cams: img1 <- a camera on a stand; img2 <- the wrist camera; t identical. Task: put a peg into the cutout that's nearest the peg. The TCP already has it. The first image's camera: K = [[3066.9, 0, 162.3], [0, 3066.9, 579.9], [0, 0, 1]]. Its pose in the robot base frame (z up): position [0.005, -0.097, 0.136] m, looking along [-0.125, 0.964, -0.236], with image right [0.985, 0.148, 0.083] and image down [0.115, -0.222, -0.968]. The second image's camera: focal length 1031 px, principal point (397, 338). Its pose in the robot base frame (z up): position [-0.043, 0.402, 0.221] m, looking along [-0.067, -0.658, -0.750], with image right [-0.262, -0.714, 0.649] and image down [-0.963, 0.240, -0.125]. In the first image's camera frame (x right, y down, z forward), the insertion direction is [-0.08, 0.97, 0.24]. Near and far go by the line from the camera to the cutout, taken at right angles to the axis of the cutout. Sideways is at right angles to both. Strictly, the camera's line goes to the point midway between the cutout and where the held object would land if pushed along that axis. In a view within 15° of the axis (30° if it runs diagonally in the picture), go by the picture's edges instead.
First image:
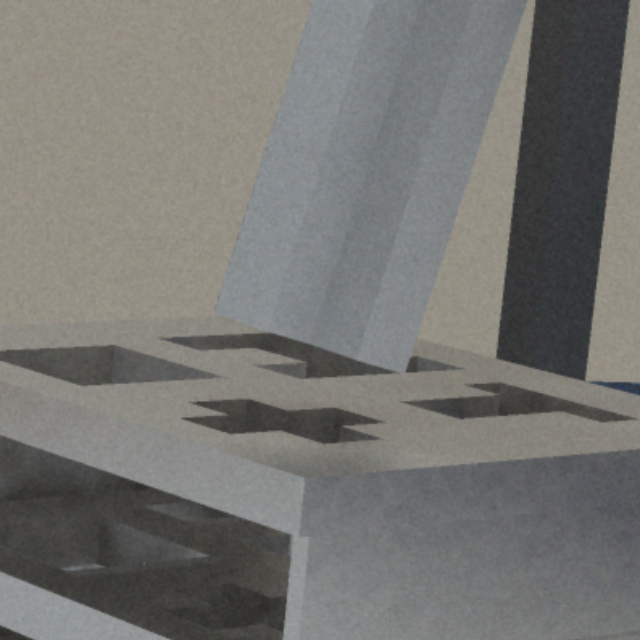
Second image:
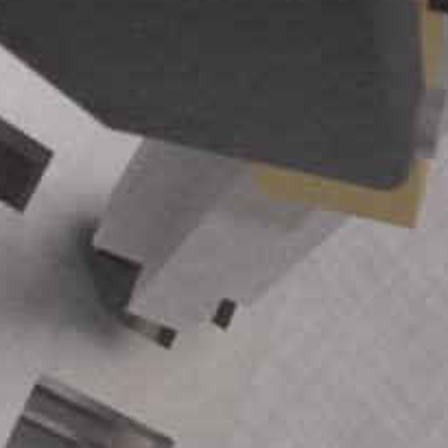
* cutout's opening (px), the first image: (284, 420)
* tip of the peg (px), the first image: (307, 342)
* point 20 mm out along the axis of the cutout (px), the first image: (298, 272)
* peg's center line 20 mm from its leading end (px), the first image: (354, 199)
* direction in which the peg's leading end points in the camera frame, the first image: [-0.30, 0.95, 0.11]
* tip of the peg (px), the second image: (181, 250)
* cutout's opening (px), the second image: (174, 267)
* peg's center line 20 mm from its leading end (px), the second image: (220, 203)
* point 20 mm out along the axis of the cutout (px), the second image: (234, 245)
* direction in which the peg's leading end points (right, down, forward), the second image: [-0.47, 0.28, 0.84]
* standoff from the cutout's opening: 10 mm
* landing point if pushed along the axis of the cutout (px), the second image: (152, 261)
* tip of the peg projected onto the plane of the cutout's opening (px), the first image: (300, 416)
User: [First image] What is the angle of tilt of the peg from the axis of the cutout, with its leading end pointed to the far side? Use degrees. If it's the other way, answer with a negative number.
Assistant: -8
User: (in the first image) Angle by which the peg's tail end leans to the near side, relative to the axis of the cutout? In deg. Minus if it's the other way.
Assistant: -8
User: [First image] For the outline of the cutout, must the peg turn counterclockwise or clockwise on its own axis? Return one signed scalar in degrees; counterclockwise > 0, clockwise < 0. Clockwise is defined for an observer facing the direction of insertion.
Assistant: -4
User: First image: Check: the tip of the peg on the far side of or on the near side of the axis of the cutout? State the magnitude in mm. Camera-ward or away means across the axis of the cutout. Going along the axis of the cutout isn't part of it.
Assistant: 4 mm to the far side
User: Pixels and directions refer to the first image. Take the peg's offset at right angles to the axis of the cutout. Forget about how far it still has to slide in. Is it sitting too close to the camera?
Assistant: No
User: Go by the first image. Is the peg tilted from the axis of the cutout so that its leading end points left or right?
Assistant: left
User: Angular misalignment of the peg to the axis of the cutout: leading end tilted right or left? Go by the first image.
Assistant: left
